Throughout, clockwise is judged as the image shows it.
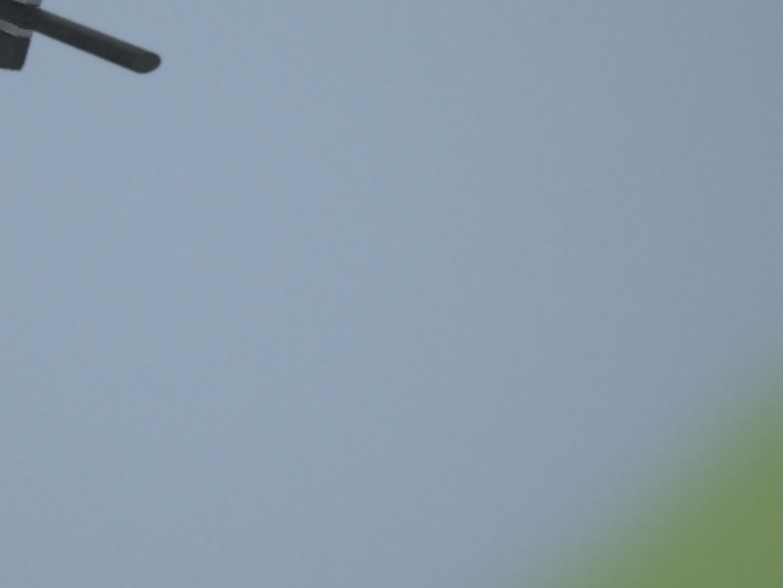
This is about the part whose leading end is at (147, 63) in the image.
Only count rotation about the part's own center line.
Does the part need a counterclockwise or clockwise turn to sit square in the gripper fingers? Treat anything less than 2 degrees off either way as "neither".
clockwise
